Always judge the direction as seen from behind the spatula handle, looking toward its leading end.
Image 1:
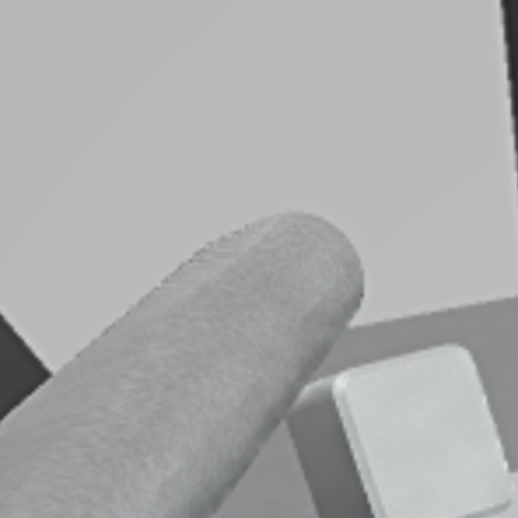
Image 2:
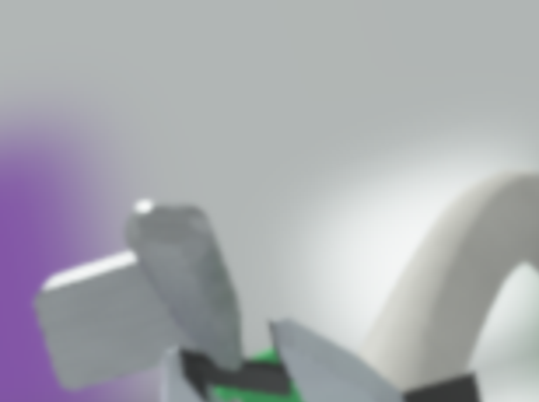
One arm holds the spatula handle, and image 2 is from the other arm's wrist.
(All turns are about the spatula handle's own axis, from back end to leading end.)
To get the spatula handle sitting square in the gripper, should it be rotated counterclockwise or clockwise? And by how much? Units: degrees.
Clockwise, 21 deg
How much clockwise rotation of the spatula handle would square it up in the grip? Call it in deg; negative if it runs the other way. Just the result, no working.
21
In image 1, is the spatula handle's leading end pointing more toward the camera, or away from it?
Away
